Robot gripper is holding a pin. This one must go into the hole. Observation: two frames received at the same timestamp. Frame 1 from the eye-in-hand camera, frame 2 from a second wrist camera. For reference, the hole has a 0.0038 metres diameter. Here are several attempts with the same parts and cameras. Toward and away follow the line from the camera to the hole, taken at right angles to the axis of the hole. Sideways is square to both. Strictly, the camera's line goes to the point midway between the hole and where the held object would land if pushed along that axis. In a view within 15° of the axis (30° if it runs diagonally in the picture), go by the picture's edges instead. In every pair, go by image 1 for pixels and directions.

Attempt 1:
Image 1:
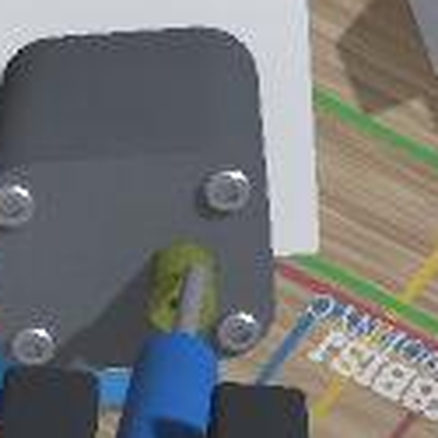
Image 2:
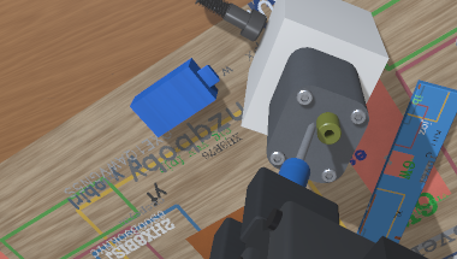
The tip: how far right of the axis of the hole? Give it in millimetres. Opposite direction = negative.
+2.2

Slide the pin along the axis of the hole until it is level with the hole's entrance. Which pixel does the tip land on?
(197, 258)

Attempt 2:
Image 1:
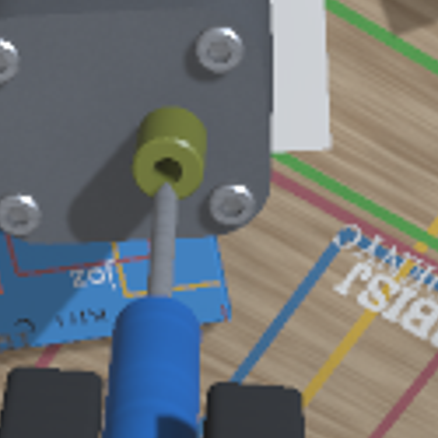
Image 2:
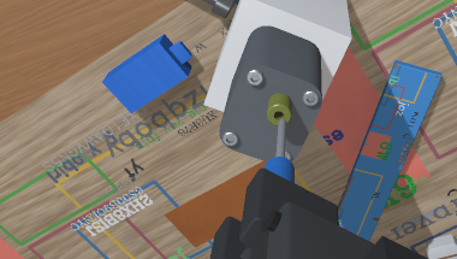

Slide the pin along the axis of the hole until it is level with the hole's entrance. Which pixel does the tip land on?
(166, 182)

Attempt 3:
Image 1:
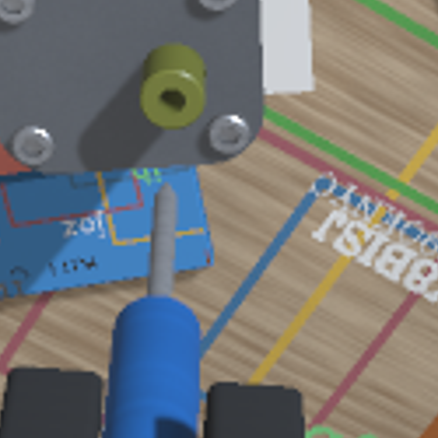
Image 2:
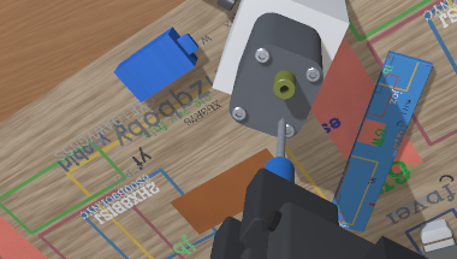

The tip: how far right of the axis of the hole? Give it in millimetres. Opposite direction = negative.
0.0

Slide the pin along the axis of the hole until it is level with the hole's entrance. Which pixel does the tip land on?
(172, 101)

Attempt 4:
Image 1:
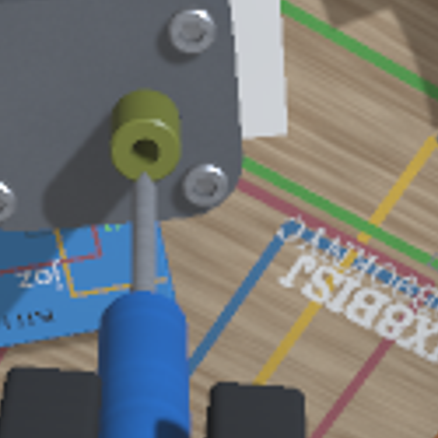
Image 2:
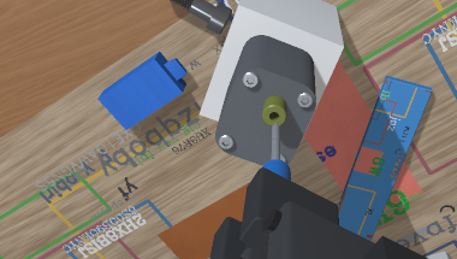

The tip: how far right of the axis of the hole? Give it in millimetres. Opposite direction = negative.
-0.1

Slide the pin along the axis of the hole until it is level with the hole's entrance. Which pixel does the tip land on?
(144, 158)

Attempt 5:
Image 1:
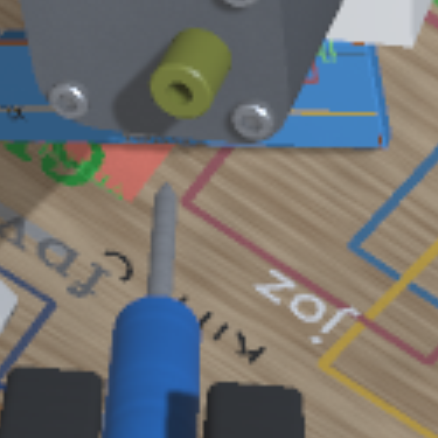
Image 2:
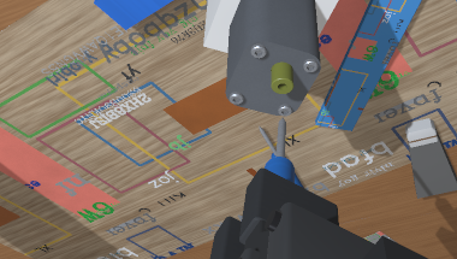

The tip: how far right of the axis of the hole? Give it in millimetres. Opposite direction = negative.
+4.3

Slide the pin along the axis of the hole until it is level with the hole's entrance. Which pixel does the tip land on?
(221, 81)
